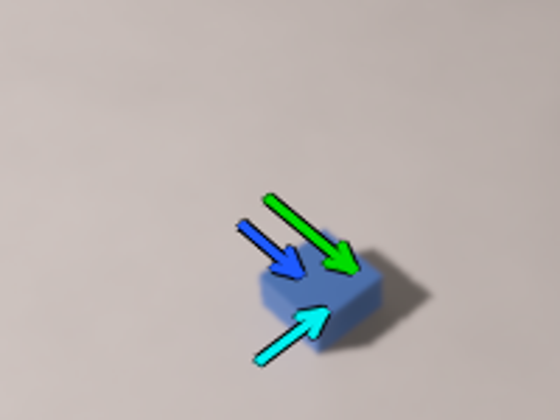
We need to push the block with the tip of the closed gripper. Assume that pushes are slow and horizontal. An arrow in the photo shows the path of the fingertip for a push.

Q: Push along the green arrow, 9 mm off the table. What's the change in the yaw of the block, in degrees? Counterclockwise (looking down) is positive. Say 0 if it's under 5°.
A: -40
